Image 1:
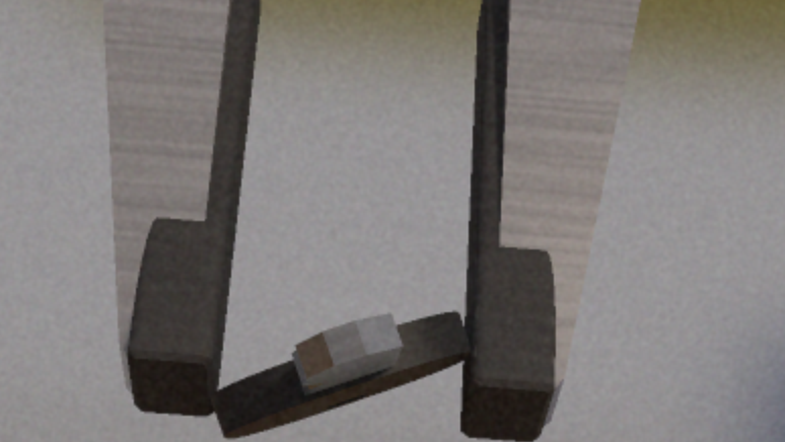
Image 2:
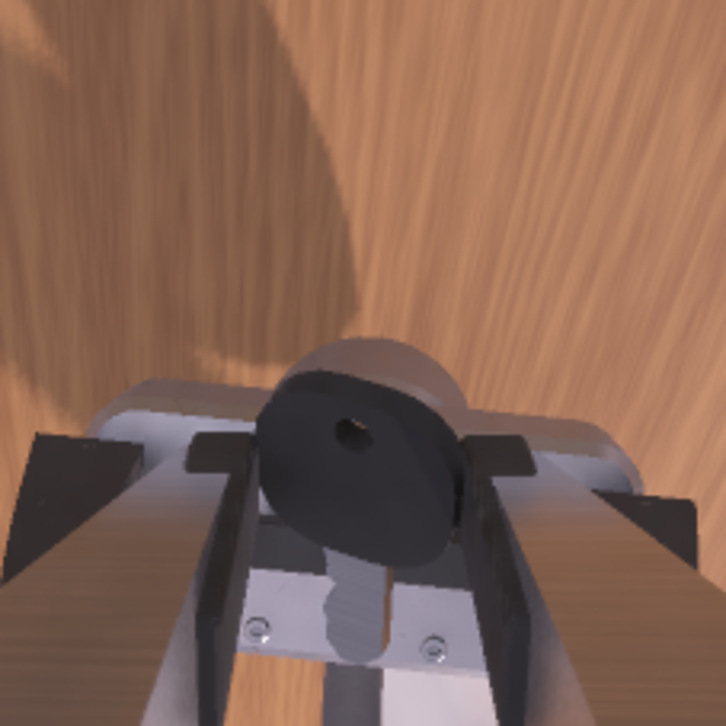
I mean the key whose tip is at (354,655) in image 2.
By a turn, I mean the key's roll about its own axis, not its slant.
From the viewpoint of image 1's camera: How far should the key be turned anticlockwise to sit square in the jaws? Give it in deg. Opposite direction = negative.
-23
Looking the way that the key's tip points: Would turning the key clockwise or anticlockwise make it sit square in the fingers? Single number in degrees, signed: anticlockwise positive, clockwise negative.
23
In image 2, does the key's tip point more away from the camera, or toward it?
away
